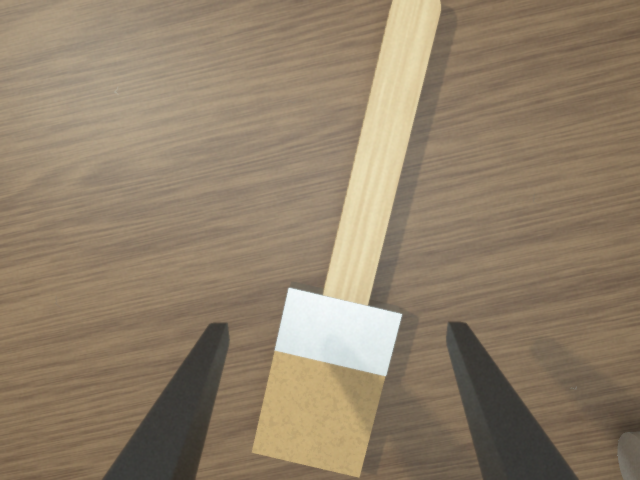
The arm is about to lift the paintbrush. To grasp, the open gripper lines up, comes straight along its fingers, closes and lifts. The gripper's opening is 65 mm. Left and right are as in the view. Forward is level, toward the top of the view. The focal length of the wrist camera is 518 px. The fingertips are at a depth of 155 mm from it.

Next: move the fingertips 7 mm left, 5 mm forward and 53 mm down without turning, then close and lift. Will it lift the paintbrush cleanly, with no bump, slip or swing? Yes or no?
Yes
